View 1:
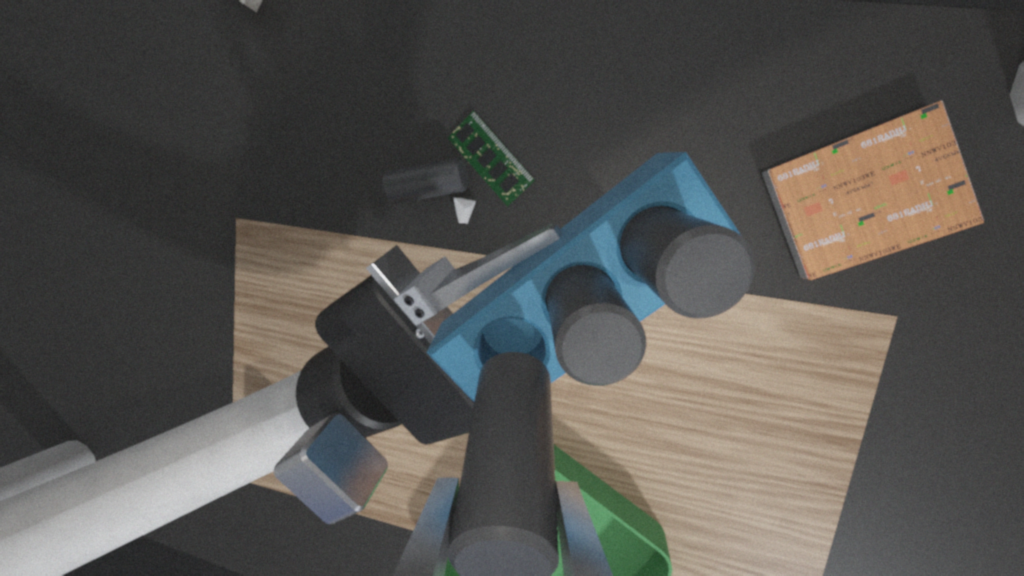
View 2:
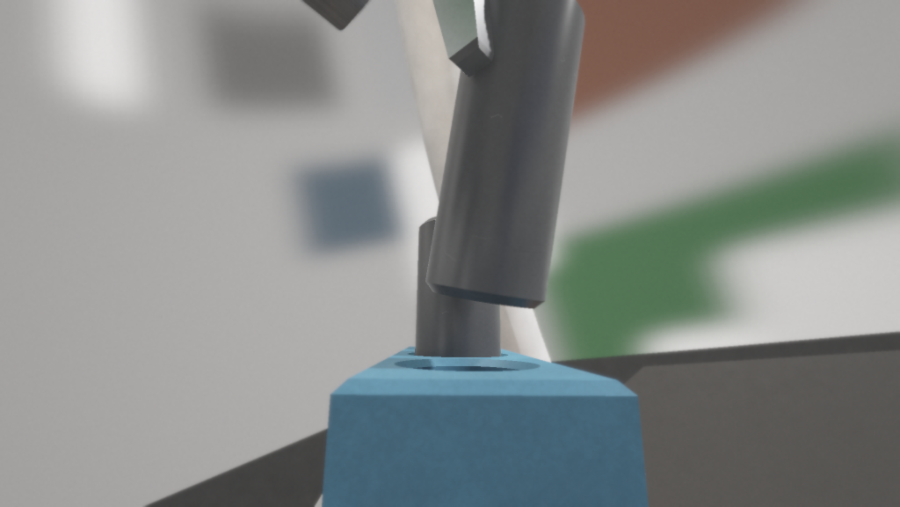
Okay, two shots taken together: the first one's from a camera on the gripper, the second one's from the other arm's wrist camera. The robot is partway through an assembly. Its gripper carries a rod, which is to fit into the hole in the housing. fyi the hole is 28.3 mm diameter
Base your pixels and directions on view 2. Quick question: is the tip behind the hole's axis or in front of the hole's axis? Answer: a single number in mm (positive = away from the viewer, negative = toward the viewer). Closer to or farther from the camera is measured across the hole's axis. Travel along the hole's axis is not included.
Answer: -1
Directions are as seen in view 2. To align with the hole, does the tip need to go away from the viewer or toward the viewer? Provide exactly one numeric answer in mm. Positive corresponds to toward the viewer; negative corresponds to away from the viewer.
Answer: -1
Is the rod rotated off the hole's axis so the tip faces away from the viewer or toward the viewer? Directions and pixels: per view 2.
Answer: away
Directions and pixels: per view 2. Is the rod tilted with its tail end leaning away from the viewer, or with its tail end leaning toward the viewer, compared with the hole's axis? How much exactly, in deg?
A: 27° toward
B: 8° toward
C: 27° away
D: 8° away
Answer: B
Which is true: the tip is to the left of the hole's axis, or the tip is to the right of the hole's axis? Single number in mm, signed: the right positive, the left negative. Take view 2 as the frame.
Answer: 4
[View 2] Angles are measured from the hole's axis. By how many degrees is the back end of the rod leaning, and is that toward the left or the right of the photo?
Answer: 9°, toward the right.
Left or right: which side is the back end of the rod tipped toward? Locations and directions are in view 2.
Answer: Right
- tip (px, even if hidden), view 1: (514, 376)
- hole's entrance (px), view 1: (511, 352)
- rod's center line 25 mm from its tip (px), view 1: (511, 428)
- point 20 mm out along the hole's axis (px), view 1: (510, 376)
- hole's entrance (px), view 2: (466, 363)
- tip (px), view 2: (483, 299)
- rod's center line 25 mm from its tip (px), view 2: (499, 191)
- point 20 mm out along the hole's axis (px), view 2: (466, 273)
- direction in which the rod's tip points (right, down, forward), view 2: [-0.16, 0.98, -0.07]
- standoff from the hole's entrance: 14 mm
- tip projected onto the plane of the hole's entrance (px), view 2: (483, 364)
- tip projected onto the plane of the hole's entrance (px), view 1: (515, 359)
